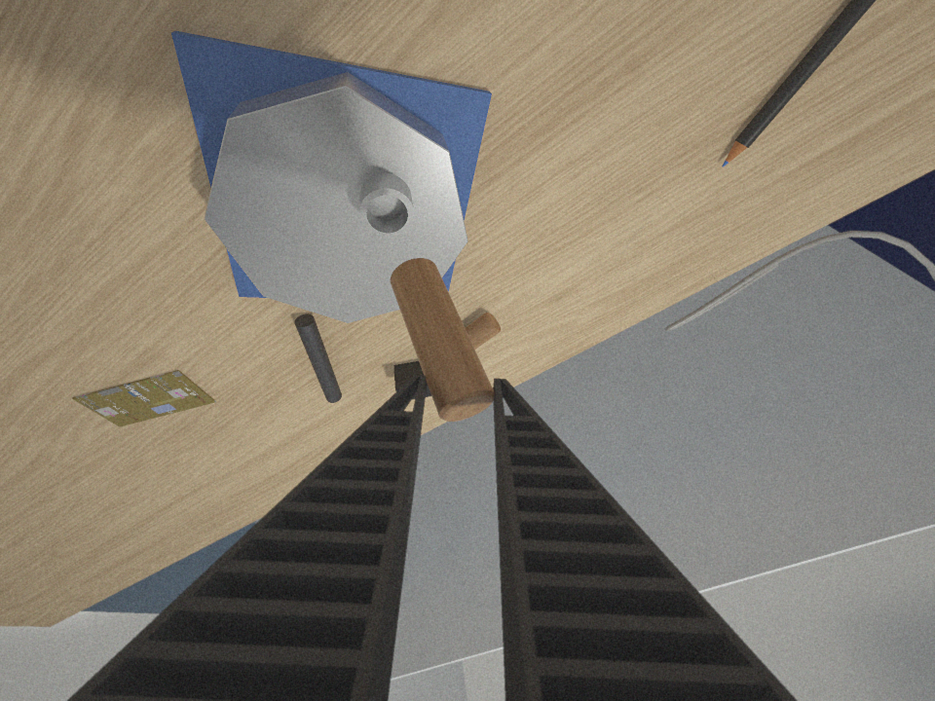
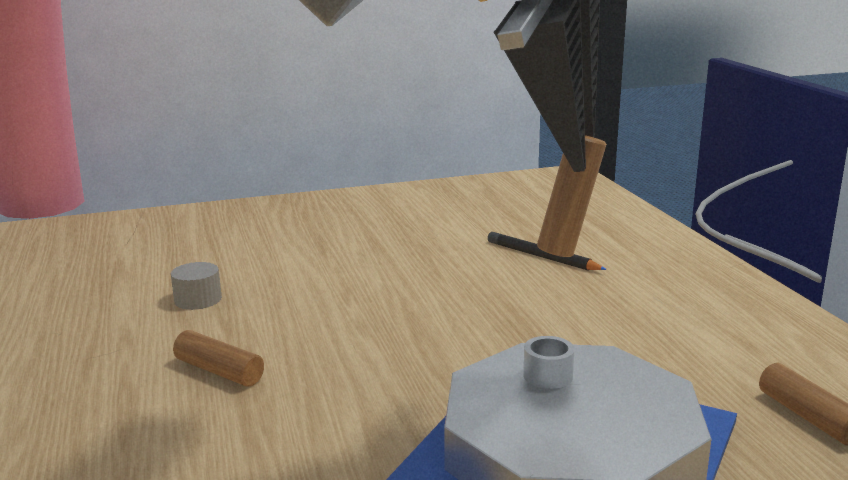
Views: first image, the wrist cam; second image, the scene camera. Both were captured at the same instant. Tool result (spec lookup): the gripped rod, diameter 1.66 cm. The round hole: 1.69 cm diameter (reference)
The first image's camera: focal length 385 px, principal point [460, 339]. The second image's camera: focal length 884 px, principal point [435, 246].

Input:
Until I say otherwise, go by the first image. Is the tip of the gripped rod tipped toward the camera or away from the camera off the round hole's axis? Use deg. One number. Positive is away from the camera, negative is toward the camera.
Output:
-12
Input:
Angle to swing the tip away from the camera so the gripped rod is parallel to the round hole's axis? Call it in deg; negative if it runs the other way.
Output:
12
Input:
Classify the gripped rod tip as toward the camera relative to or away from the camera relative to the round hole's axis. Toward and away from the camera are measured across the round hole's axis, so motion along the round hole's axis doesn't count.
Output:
Toward
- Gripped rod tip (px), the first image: [413, 274]
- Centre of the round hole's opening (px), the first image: [387, 214]
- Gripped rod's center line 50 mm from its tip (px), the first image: [467, 404]
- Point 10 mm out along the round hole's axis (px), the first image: [388, 227]
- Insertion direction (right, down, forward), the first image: [-0.17, -0.71, 0.68]
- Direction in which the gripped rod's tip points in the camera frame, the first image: [-0.36, -0.80, 0.49]
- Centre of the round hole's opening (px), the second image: [549, 347]
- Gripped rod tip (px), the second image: [554, 251]
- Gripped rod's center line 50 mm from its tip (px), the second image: [587, 140]
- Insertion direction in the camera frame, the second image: [0.01, 0.93, 0.37]
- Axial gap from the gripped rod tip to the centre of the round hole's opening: 43.5 mm
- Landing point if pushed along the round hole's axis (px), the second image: [550, 340]
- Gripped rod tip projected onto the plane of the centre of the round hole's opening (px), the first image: [404, 212]
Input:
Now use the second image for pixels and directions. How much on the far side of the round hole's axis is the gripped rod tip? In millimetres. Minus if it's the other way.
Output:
7.2
